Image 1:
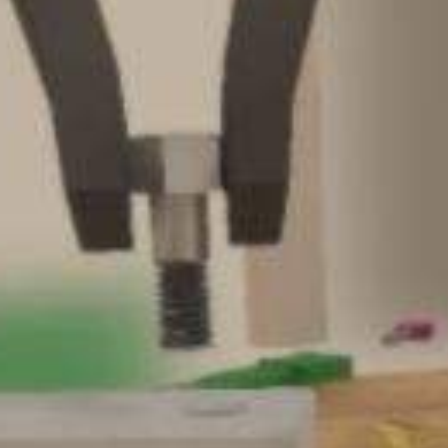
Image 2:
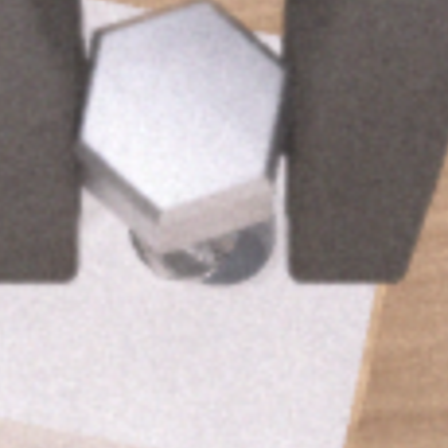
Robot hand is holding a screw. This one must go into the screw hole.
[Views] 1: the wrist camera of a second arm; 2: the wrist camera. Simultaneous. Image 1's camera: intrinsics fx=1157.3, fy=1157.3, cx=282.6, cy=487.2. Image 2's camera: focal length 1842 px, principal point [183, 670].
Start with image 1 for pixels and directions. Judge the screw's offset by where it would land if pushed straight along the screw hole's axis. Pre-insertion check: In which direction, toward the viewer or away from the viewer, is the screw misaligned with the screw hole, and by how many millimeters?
Toward the viewer, 3 mm
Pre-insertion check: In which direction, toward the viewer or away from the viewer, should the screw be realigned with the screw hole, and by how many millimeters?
Away from the viewer, 3 mm
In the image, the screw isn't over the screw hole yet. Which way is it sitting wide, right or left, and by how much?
Left, 3 mm
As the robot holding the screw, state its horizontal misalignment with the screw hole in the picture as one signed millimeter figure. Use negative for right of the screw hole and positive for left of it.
+3 mm
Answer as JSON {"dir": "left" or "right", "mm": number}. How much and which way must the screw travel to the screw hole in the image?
{"dir": "right", "mm": 3}
